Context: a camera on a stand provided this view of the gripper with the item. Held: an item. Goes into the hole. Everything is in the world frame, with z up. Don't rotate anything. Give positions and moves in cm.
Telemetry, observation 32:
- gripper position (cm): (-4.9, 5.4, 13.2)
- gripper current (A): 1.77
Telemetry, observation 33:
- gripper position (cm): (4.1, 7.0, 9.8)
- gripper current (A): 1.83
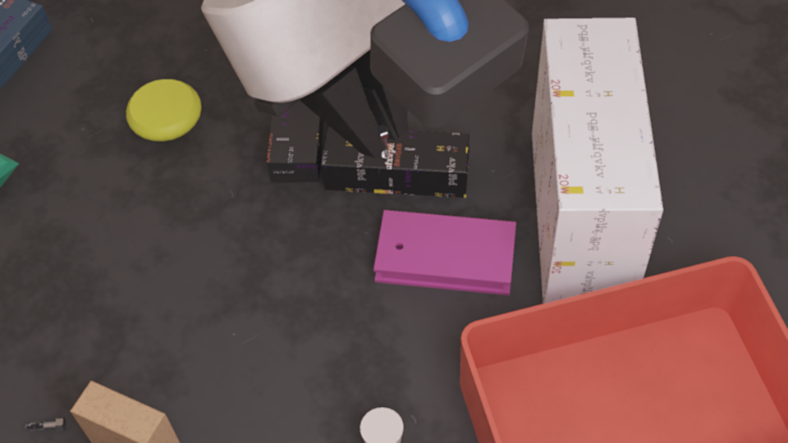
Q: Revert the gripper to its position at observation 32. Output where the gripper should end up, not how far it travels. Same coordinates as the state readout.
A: (-4.9, 5.4, 13.2)

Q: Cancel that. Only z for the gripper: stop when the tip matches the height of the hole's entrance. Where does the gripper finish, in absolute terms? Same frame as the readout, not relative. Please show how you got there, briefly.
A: Now at (4.1, 7.0, 9.8)
Move by (0.0, 0.0, -7.5)
x: 4.1 + 0.0 = 4.1
y: 7.0 + 0.0 = 7.0
z: 9.8 - 7.5 = 2.3
Answer: (4.1, 7.0, 2.3)

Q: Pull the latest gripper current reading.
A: 1.83 A

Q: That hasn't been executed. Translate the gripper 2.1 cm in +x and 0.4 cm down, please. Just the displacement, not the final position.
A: (2.1, 0.0, -0.4)
